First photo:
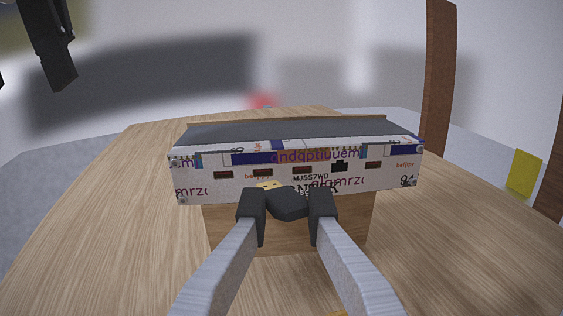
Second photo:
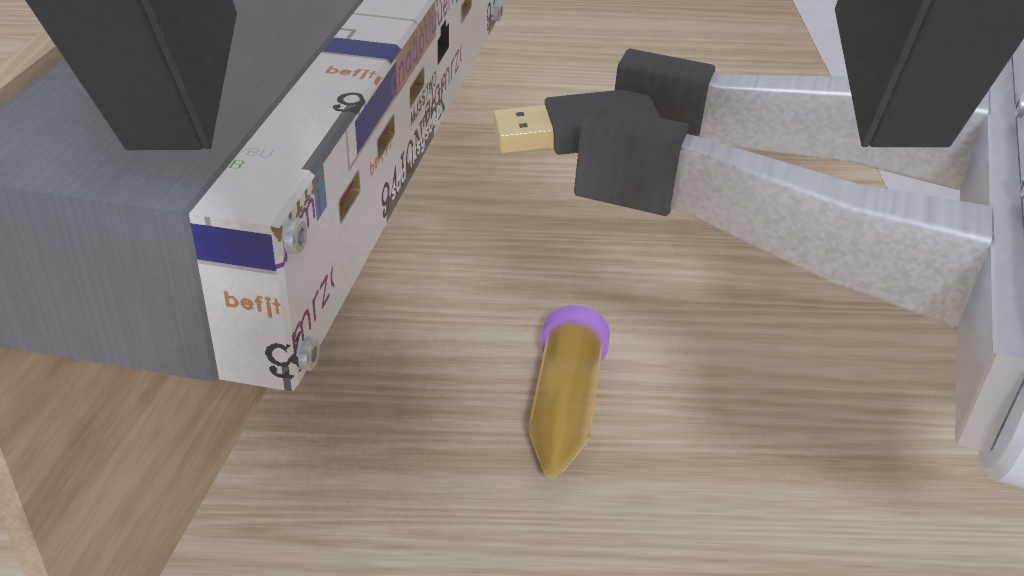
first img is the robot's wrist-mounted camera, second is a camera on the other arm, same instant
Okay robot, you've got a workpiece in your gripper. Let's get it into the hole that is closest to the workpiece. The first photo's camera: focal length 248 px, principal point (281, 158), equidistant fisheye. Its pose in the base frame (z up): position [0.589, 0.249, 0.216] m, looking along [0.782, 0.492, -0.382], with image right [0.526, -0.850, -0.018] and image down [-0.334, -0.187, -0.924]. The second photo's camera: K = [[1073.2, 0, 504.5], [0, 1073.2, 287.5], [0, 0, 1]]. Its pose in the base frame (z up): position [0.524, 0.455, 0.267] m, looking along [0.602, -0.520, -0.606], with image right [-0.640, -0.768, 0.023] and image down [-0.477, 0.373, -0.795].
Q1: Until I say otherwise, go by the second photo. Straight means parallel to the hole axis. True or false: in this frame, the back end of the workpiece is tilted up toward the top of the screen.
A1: True
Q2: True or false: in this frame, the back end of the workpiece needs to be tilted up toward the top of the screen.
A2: False
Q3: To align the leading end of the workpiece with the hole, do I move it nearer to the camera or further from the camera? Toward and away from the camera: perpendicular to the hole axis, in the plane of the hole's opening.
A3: further
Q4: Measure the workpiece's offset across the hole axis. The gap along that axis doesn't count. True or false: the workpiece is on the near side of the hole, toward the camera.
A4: True
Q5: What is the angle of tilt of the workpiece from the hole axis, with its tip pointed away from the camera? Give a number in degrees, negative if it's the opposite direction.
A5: -15
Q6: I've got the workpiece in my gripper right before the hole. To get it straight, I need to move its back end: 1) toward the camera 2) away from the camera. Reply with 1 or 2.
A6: 1
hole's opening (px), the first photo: (262, 172)
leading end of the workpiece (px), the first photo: (266, 185)
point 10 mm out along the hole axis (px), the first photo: (263, 179)
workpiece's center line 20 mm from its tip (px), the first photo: (282, 200)
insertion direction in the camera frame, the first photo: [-0.11, -0.38, 0.92]
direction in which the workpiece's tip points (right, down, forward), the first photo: [-0.43, -0.27, 0.86]
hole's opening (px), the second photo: (386, 137)
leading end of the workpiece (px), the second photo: (496, 131)
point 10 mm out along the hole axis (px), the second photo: (428, 142)
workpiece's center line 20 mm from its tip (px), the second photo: (585, 122)
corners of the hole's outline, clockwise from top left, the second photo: (393, 114), (394, 133), (378, 160), (377, 140)
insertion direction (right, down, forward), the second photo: [-0.98, -0.14, 0.15]
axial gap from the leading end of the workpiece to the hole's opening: 25.5 mm
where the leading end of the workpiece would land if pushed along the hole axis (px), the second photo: (386, 117)
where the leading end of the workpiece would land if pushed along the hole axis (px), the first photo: (263, 166)
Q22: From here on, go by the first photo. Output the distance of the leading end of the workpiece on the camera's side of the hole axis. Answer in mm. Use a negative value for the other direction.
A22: +4.5
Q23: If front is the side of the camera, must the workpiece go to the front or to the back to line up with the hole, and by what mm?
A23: To the back, 4.5 mm.
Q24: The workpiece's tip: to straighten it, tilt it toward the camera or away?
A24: Toward, by 3°.
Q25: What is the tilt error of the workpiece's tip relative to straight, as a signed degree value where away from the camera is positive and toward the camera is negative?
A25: +3°
